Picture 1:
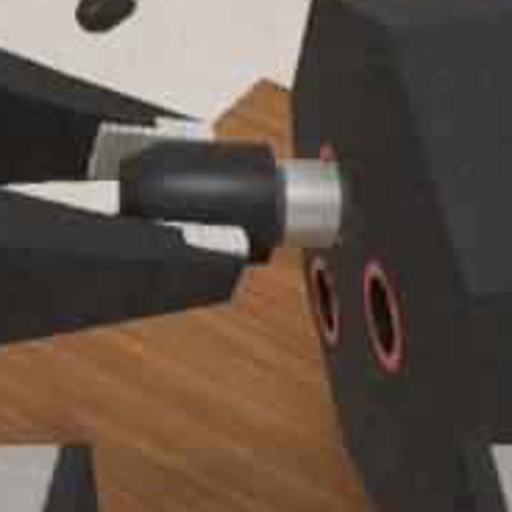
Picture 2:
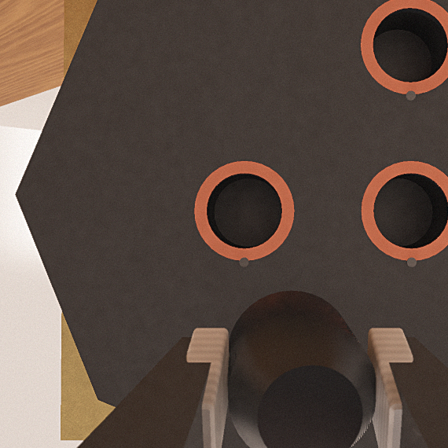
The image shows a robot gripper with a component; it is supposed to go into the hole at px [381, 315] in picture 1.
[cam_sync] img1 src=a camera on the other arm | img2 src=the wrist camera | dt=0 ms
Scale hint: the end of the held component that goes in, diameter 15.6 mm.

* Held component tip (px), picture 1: (341, 204)
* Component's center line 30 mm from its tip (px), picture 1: (174, 202)
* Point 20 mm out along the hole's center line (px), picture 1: (279, 334)
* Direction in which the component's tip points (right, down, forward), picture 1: [0.98, 0.01, 0.20]
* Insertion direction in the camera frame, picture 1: [0.97, -0.16, 0.17]
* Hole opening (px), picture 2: (244, 210)
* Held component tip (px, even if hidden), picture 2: (282, 327)
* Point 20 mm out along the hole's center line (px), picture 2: (236, 207)
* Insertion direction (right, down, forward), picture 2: [0.00, 0.02, 1.00]
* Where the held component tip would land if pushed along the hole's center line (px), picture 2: (282, 322)
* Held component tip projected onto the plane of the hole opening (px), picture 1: (378, 198)

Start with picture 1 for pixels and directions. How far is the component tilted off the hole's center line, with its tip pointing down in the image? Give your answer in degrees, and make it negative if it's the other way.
+9.4

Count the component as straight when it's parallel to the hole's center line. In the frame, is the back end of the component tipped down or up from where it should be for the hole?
up

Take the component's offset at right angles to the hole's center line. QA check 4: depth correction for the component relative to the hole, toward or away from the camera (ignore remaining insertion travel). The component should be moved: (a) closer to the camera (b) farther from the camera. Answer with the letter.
b

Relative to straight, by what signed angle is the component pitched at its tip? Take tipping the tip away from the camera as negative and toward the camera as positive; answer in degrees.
-2.3°

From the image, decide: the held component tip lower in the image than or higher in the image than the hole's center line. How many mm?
Higher, 21 mm

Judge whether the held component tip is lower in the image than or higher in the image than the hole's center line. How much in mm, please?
Higher, 21 mm

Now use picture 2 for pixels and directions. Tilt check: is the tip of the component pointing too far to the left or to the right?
left

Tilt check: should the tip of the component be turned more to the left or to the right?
right
